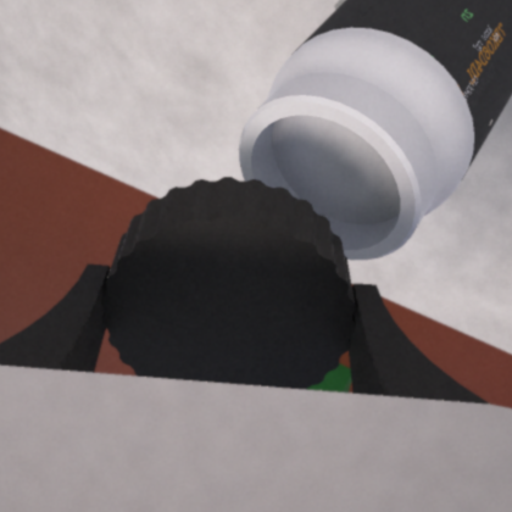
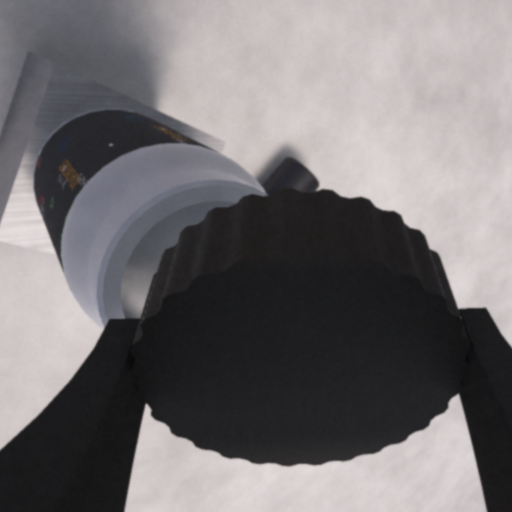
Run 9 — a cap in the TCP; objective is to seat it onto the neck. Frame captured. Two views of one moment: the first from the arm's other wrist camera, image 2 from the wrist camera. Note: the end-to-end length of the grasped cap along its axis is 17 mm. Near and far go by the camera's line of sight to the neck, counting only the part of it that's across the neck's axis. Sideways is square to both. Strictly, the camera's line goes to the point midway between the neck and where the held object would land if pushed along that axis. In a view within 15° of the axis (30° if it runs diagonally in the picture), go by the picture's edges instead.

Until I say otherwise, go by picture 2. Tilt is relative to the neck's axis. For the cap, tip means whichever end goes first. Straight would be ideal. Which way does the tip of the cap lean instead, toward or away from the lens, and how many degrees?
Away from the lens, 4°
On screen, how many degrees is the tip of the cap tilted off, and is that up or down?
32°, up
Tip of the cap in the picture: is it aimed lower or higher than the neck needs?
higher
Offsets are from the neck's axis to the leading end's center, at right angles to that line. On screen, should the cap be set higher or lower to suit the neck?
lower
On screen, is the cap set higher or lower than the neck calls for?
higher
